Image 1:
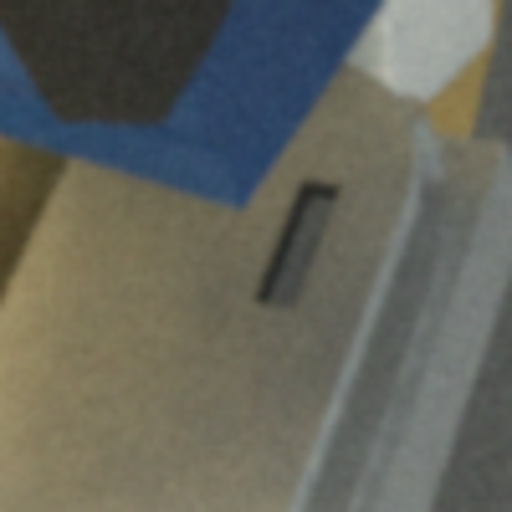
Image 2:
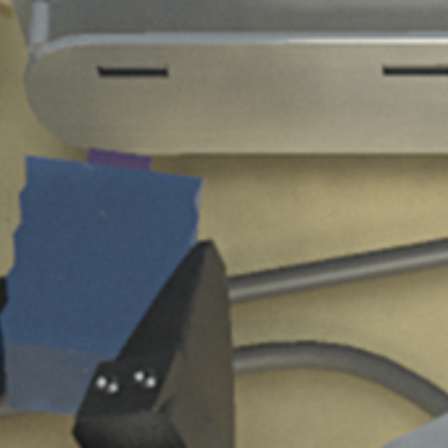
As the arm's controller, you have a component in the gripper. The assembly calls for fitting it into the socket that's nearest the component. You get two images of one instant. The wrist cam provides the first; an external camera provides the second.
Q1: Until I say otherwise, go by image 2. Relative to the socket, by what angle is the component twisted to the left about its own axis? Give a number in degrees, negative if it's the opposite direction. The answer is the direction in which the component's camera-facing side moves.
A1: -10
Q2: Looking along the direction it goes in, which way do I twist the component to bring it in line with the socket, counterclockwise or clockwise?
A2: Twist it 10° counterclockwise.
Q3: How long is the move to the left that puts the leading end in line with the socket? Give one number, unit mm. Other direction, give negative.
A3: -1.2
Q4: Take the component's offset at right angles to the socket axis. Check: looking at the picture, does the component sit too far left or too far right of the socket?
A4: Too far left
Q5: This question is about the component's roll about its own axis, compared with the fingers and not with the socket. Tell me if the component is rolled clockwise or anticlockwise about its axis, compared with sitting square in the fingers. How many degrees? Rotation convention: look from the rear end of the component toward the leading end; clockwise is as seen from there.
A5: clockwise, 31°
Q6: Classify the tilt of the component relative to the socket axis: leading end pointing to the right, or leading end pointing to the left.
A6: right
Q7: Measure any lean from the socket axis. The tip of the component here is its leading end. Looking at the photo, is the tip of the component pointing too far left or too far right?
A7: It's pointing too far right.
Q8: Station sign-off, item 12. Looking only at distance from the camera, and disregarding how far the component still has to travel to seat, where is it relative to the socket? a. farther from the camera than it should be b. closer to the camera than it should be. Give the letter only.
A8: b
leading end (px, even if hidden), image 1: [248, 104]
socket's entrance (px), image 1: [298, 242]
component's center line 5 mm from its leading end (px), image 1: [232, 70]
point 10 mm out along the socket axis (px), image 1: [271, 189]
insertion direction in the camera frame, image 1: [0.37, 0.37, 0.86]
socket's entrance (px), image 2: [132, 71]
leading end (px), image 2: [120, 154]
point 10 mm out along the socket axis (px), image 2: [129, 108]
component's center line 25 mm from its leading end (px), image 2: [107, 251]
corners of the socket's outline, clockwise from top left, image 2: [98, 66], [165, 66], [167, 76], [100, 77]
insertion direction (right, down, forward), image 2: [0.01, -0.92, 0.40]
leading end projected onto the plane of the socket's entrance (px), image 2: [127, 68]
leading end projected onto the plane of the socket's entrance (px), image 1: [312, 237]
